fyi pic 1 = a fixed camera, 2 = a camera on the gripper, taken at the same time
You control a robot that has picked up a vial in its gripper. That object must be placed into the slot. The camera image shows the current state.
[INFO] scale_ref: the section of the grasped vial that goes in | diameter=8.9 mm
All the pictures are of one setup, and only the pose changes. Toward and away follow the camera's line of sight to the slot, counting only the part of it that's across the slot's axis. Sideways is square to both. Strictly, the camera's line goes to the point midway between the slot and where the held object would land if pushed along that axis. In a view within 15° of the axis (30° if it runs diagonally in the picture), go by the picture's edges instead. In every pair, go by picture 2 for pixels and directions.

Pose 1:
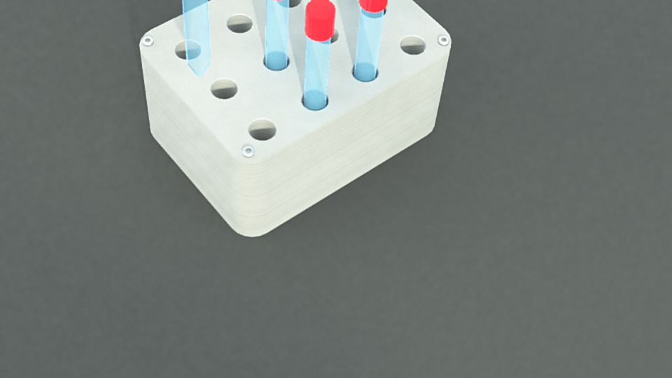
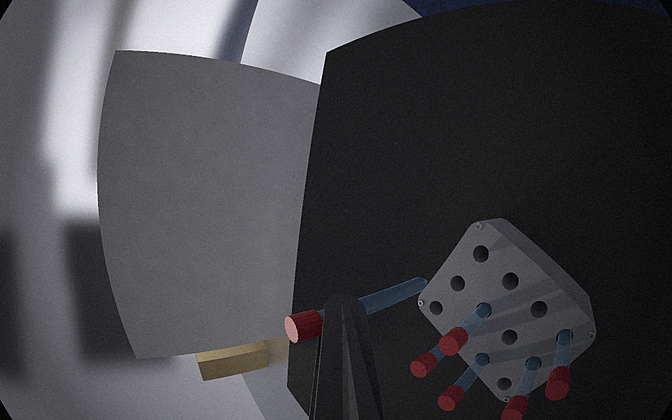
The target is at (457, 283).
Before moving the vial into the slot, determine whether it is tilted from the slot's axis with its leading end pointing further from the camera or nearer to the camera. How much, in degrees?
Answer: 0°
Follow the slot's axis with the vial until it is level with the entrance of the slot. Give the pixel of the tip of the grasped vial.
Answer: (441, 274)

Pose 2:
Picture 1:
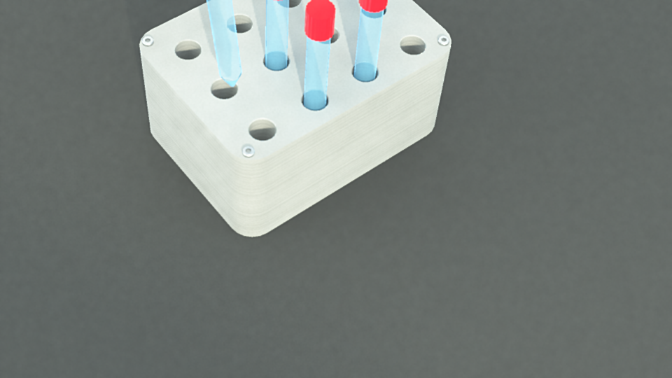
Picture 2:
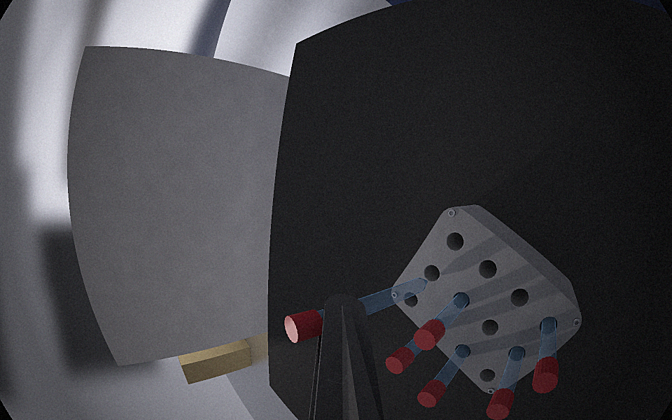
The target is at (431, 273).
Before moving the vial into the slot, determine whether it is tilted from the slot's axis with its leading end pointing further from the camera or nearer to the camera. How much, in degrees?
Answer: 3° nearer
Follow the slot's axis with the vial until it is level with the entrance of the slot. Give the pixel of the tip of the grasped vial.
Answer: (429, 279)

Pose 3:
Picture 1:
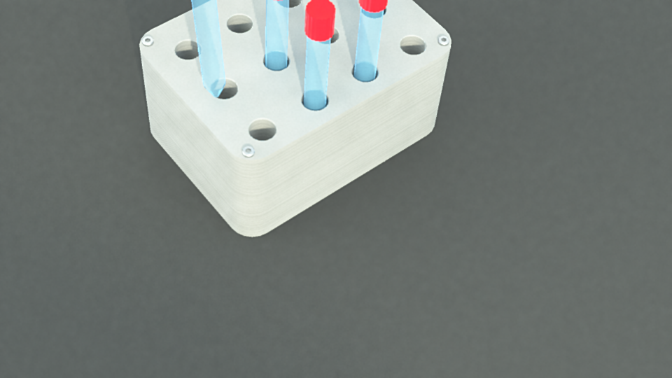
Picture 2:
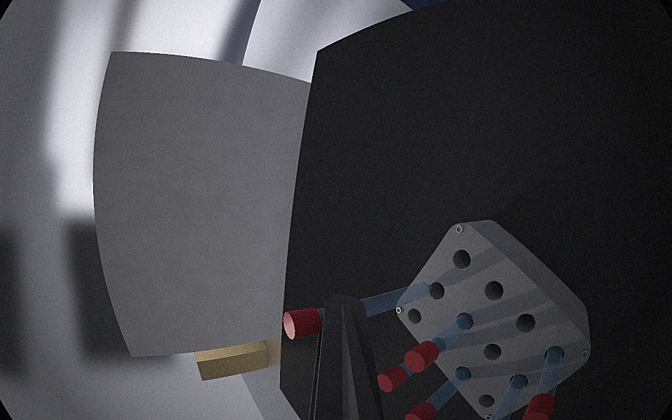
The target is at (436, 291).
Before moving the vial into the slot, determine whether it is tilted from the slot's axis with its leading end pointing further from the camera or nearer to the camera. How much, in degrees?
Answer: 1° nearer
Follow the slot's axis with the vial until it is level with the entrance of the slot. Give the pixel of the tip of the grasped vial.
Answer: (430, 286)

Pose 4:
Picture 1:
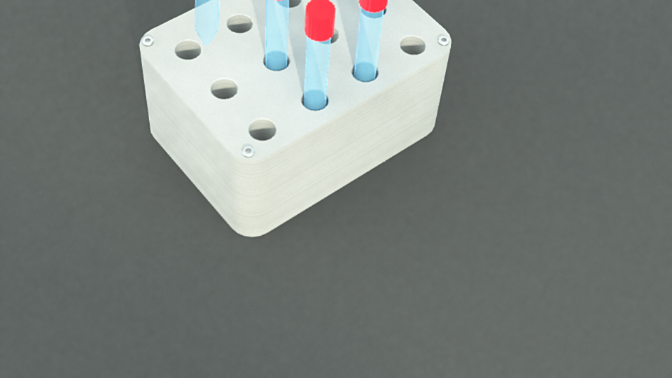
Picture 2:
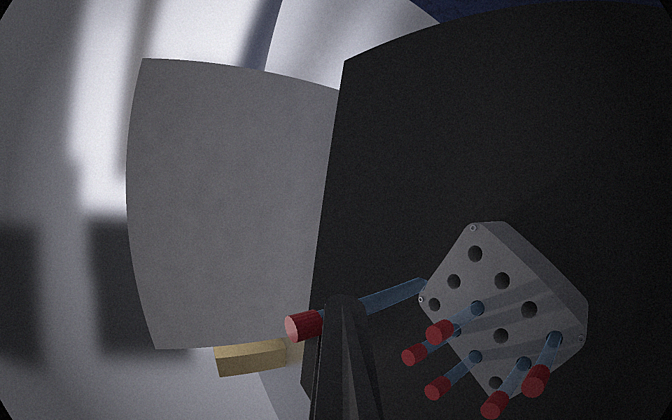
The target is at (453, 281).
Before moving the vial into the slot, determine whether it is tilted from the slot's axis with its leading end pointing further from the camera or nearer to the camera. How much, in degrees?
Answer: 5° further
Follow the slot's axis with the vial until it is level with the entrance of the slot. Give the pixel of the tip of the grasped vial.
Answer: (449, 273)

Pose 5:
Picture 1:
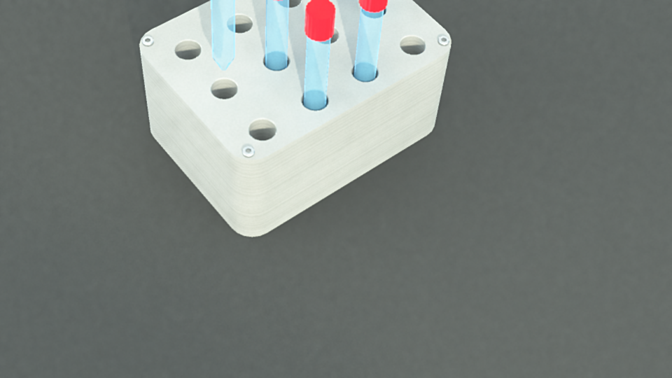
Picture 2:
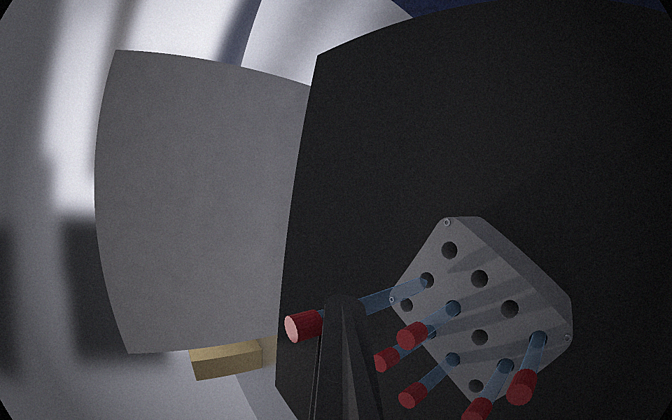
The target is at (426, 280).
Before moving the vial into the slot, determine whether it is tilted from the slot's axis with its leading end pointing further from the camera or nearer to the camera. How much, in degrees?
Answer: 1° nearer
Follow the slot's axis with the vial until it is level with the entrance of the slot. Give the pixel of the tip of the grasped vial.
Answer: (431, 279)
